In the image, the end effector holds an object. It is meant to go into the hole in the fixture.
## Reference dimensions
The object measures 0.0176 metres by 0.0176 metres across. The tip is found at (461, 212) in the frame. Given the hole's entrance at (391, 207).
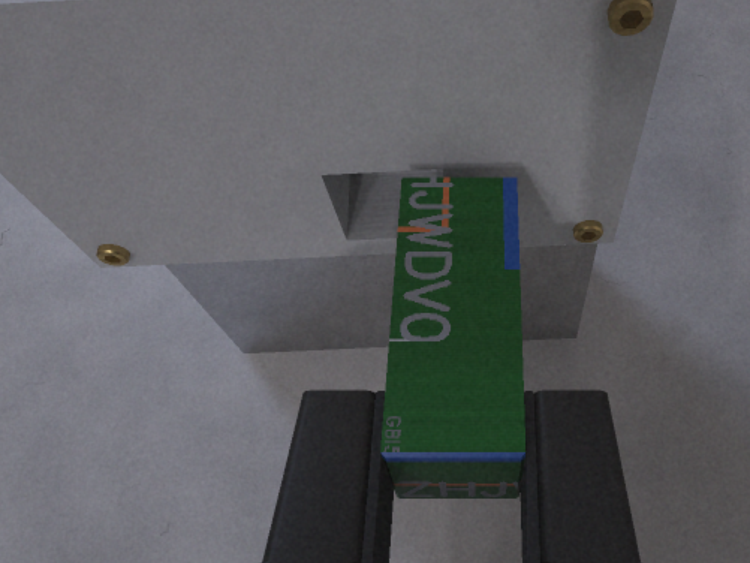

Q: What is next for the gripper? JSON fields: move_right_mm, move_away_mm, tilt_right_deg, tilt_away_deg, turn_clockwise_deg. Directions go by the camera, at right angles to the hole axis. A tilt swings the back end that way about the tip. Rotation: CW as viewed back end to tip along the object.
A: {"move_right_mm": -11.7, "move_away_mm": 6.0, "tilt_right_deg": 3, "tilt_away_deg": 6, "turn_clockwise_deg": -2}
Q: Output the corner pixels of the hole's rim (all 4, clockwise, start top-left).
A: (321, 175), (442, 168), (451, 235), (346, 240)
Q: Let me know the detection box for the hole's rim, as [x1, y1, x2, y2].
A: [321, 168, 451, 240]
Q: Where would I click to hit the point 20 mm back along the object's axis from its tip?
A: (458, 316)
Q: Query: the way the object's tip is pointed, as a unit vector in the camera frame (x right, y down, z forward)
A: [0.00, -0.87, 0.49]
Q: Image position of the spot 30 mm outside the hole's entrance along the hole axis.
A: (388, 368)
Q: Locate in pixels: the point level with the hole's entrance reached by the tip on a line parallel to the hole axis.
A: (460, 187)
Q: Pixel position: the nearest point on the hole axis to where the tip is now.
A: (390, 232)
